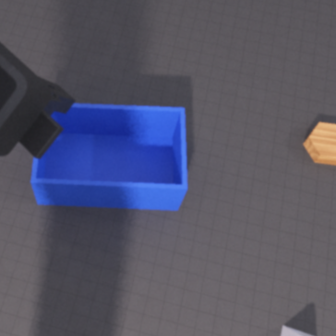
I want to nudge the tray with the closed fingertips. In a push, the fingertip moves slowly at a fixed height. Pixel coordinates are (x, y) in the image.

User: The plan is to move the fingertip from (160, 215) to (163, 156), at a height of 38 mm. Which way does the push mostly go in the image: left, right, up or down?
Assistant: up

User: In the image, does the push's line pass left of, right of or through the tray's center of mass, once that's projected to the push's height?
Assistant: Right of it

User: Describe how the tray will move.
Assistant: It slides, and turns counterclockwise by about 30° (seen from above).
